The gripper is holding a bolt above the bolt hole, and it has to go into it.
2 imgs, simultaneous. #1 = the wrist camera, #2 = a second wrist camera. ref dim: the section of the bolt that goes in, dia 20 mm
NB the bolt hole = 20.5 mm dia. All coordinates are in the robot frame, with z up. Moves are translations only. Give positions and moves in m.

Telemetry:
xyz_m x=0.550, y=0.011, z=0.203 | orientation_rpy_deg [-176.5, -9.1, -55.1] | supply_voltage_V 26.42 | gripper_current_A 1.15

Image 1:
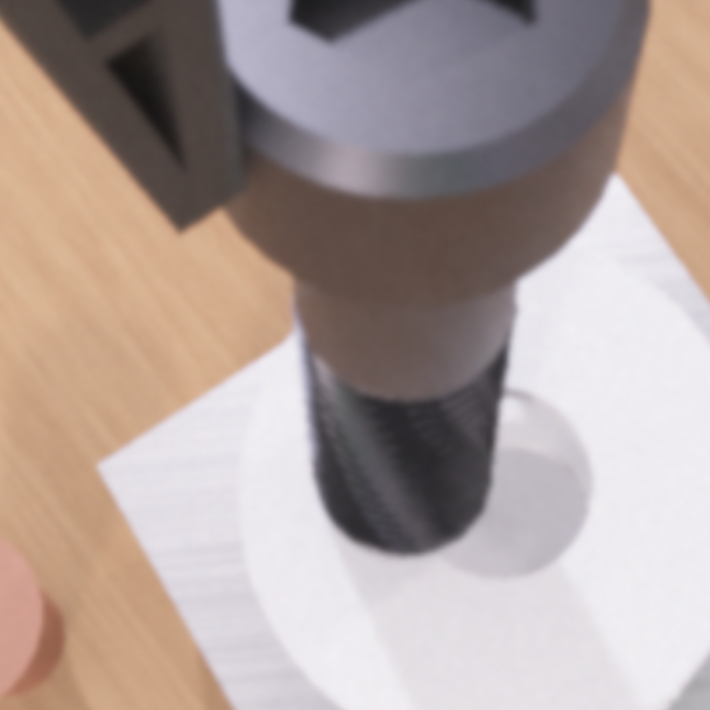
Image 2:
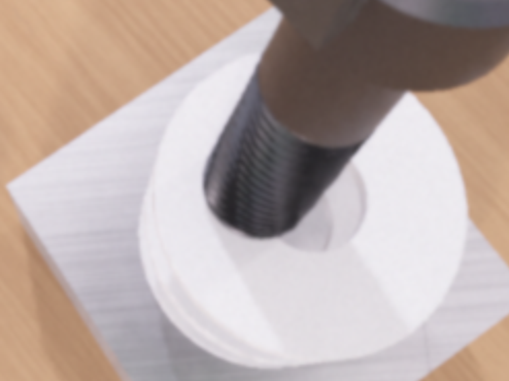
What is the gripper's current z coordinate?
0.203
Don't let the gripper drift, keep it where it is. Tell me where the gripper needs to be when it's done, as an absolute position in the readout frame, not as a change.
x=0.550, y=0.011, z=0.203
